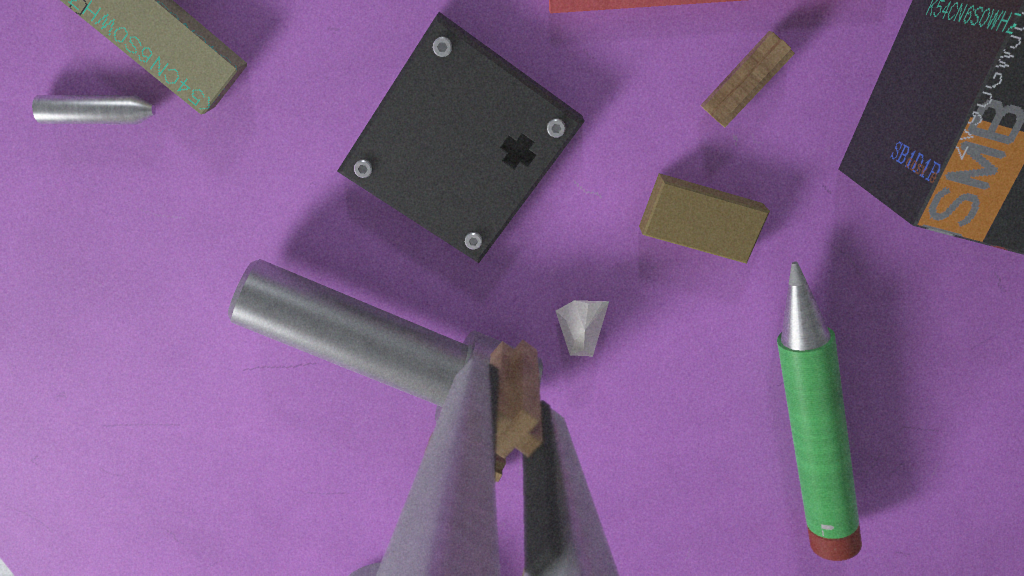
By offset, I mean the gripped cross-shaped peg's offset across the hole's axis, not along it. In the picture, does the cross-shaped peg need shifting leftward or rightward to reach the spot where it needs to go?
It needs shifting rightward.
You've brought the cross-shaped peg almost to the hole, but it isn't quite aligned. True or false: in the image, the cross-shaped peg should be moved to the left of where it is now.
False
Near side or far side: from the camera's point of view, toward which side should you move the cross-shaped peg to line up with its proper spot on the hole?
Near side
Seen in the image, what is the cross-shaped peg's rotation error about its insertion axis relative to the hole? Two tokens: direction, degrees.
clockwise 4
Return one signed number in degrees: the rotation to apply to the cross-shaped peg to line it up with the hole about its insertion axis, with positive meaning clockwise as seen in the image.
-4
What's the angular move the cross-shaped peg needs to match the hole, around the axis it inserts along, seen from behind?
4 degrees counterclockwise
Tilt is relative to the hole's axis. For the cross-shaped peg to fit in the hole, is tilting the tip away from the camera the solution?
No
